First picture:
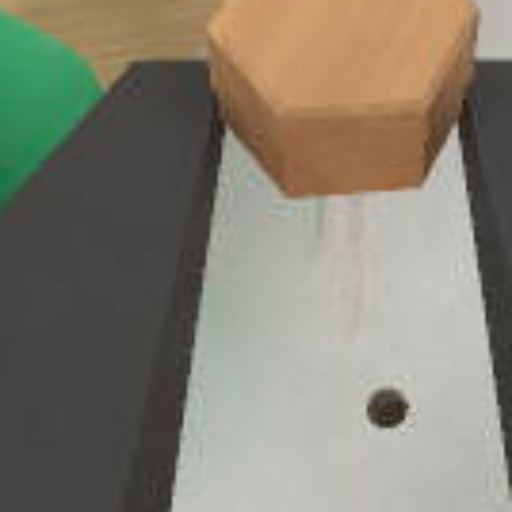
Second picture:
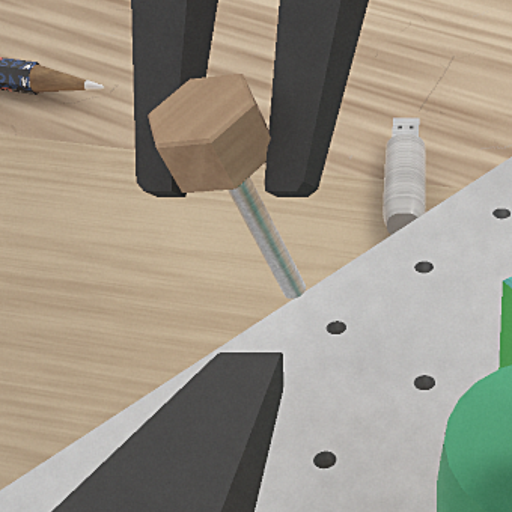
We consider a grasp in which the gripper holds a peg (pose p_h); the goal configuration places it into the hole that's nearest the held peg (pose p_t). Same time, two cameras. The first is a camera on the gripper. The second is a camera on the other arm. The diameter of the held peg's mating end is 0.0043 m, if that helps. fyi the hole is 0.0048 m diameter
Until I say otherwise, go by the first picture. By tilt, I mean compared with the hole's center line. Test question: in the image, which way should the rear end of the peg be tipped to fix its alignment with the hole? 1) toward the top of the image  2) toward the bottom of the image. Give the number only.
2
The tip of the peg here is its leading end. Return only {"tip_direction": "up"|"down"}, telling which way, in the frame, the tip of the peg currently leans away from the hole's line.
{"tip_direction": "down"}
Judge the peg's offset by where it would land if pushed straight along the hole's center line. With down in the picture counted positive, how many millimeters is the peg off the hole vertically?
2 mm
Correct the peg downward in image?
No
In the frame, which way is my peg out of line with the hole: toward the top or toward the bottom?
bottom
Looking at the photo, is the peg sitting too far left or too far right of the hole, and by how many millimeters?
Too far right, 3 mm
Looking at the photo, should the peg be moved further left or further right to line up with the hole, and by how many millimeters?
Further left, 3 mm
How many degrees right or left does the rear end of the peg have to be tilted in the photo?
11° left.
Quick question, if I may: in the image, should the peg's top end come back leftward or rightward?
It should come back 11° leftward.
